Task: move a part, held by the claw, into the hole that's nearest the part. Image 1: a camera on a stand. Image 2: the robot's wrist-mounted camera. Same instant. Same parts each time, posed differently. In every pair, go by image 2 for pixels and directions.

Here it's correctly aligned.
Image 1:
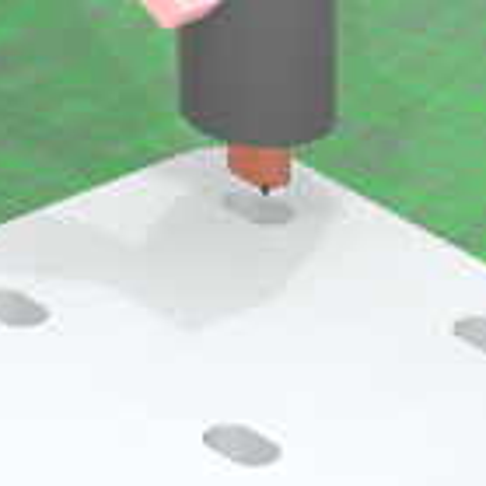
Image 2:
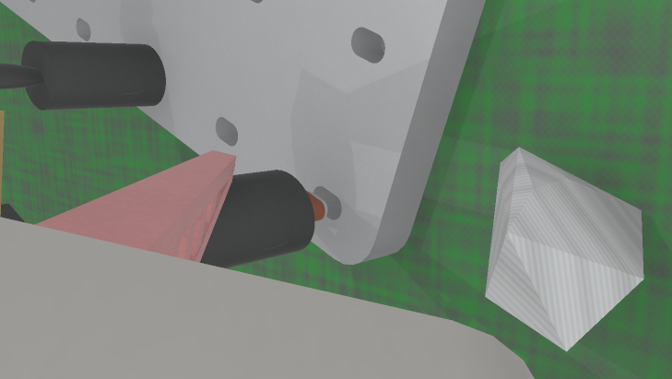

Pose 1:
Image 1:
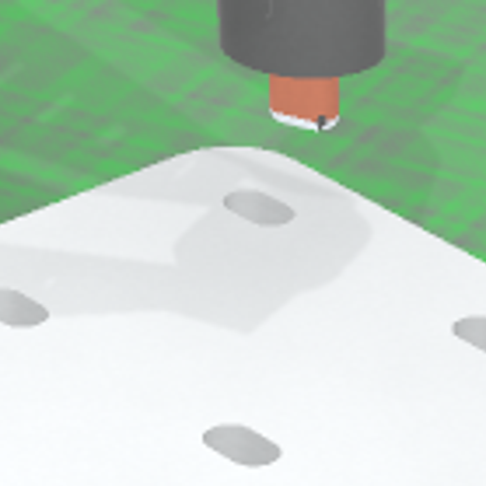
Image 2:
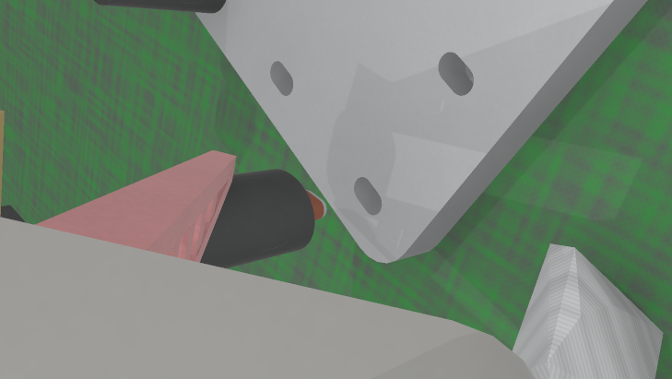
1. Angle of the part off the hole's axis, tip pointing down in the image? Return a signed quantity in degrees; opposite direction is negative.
-1
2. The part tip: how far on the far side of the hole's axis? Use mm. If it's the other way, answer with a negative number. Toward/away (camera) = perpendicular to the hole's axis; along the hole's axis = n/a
+5
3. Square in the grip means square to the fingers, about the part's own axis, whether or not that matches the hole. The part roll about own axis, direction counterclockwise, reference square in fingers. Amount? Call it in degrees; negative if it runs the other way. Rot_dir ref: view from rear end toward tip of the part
-2

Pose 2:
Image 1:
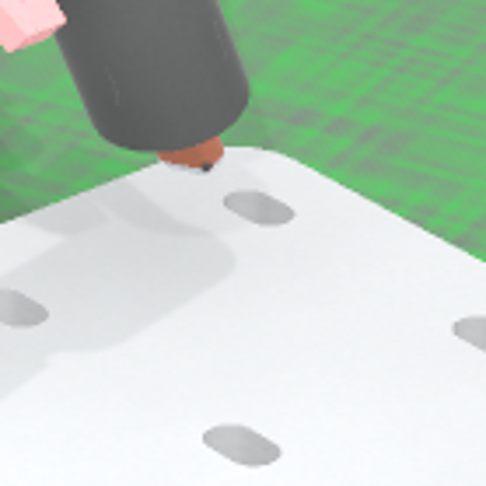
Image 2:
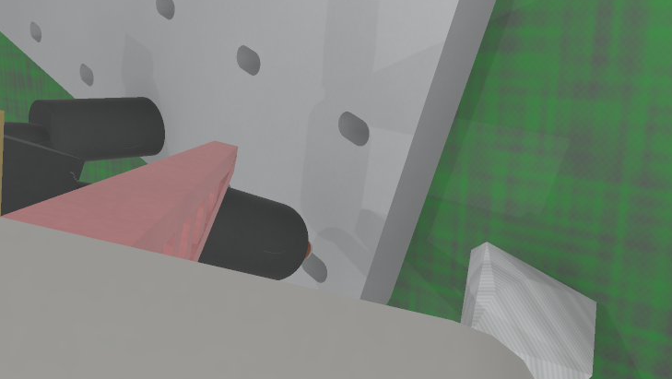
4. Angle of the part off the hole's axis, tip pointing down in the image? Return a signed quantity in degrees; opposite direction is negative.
+16
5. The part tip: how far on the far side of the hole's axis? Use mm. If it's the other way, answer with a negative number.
-6
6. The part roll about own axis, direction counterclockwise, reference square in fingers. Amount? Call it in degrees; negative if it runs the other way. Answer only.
+15
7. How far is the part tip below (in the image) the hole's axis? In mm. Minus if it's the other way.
-4

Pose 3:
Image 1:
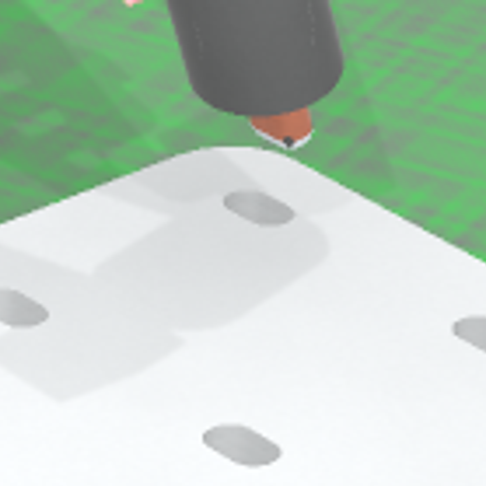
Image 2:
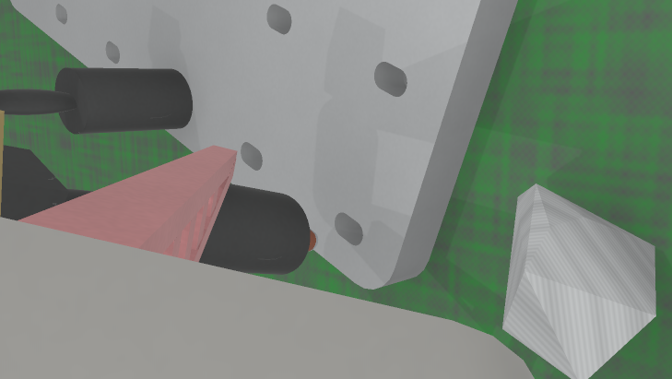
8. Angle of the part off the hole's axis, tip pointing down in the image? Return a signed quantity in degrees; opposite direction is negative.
+12
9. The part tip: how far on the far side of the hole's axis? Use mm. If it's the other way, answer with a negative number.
+3
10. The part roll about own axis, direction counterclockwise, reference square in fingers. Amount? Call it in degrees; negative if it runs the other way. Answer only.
0
